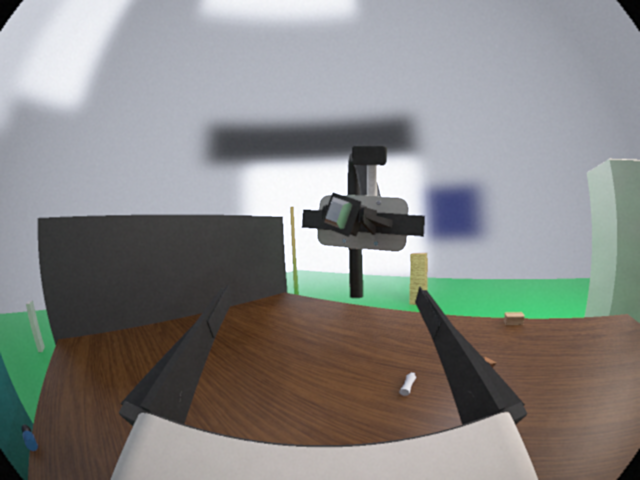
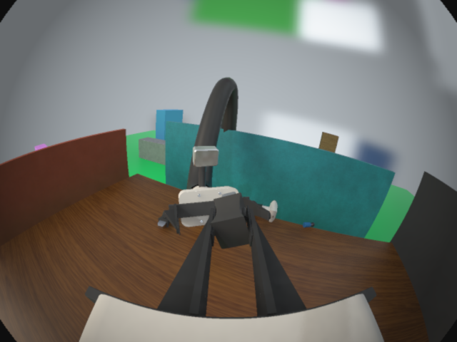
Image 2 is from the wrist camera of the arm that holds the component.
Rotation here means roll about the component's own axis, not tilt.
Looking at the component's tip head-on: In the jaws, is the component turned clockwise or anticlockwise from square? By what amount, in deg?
Clockwise, 16.6 deg
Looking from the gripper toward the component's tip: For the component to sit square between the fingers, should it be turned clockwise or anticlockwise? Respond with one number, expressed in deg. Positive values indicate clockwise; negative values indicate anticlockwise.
16.6
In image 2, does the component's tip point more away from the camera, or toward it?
Away
